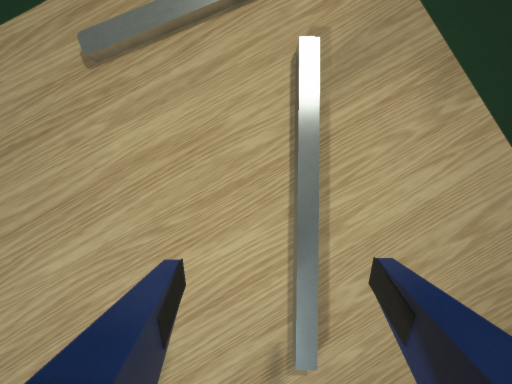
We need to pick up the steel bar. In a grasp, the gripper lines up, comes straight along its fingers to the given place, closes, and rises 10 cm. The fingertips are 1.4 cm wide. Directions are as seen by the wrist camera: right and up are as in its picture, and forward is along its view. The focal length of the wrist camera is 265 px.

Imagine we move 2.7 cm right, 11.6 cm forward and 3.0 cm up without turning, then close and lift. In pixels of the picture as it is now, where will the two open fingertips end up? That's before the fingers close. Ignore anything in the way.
(251, 197) and (343, 196)

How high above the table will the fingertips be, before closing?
1.1 cm

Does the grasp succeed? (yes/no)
yes

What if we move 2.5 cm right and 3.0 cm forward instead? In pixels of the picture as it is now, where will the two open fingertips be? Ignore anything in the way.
(244, 255) and (392, 254)

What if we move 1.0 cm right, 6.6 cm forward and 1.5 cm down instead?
(226, 264) and (343, 264)

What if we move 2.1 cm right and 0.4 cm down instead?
(233, 281) and (419, 279)
